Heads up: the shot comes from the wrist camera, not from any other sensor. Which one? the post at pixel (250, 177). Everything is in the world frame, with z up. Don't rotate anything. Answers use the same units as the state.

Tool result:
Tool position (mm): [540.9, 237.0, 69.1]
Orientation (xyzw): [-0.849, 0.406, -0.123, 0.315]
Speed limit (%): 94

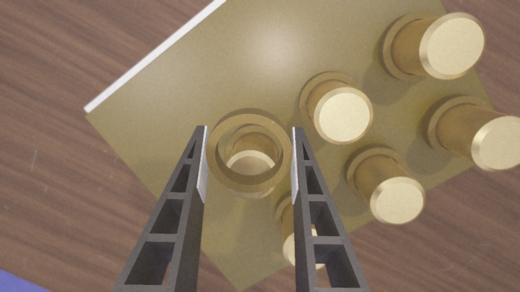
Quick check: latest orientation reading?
[-0.849, 0.406, -0.123, 0.315]
